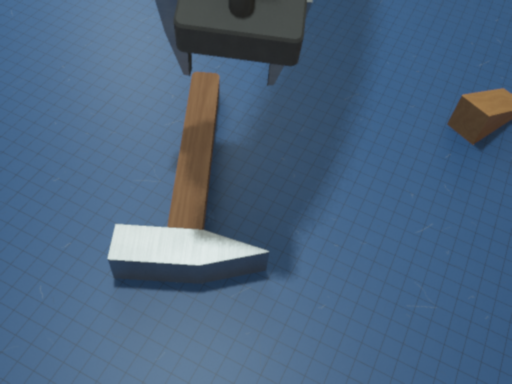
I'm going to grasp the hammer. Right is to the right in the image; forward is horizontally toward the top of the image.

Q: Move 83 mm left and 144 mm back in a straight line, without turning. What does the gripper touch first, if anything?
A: Nothing
